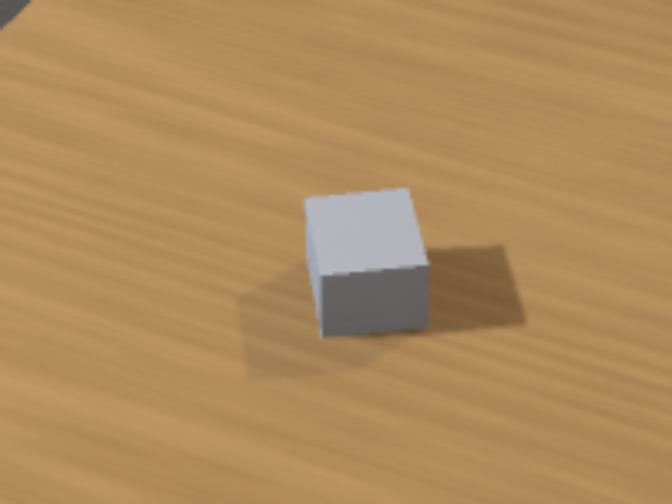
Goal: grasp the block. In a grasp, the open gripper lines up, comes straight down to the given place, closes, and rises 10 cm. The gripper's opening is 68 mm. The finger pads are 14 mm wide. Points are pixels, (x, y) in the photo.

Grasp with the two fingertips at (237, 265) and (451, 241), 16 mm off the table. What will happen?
It's held firmly, and lifts cleanly.
